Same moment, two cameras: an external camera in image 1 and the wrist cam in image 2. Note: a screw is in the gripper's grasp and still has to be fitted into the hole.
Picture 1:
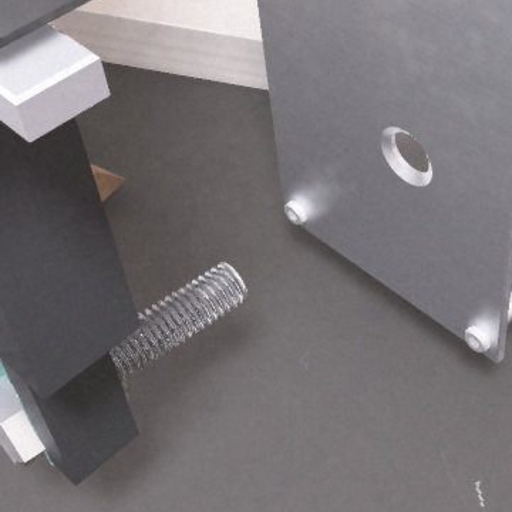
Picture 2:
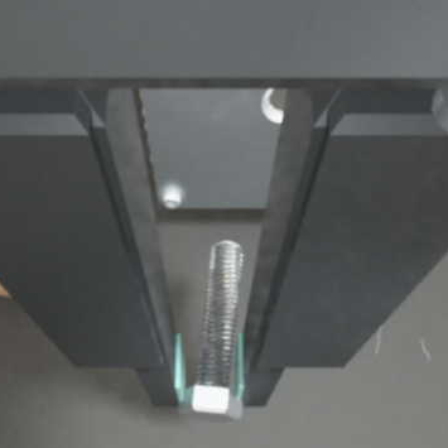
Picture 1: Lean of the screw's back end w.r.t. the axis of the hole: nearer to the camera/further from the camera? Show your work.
Tip at (234, 280)
50 mm back along its center line: (14, 422)
If it were straight, that would be at (29, 438)
The difference has a component of 2.7 px further from the camera
At about 0.82 px/mm, that's 2.7 / 0.82 = 3.3 mm
Its back end leans asin(3.3 / 50) = 4° that way, so its tip points nearer to the camera
Final answer: Further

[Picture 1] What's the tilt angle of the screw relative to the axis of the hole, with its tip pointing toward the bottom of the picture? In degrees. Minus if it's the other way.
5

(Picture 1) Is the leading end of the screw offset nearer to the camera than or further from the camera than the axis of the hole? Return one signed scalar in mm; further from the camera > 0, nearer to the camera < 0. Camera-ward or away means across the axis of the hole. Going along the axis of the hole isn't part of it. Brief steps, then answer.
Picture 1: tip at (234, 280), hole at (405, 156)
Picture 2: tip at (227, 249), hole at (286, 102)
Let g be the gap along the axis, d the offset away from picture 1's camera, and s the offset downward in picture 1
s ≈ -1.4 mm
In picture 1 it looks 44.3 mm out along the axis: 0.85 g + 0.53 d = 44.3
In picture 2 it looks -21.0 mm across the axis (right is positive): -0.73 d + 0.68 s = -21.0
Solving: g = 35.0 mm, d = 27.5 mm
Final answer: 27.5
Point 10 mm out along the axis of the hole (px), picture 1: (372, 182)
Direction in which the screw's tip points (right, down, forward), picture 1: [0.72, -0.49, 0.48]
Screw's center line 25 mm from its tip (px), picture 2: (219, 323)
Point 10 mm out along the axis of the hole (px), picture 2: (288, 129)
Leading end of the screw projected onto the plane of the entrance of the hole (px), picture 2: (226, 158)
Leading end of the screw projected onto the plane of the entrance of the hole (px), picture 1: (351, 190)

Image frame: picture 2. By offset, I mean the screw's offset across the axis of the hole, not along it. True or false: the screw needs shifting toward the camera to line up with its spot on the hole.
True
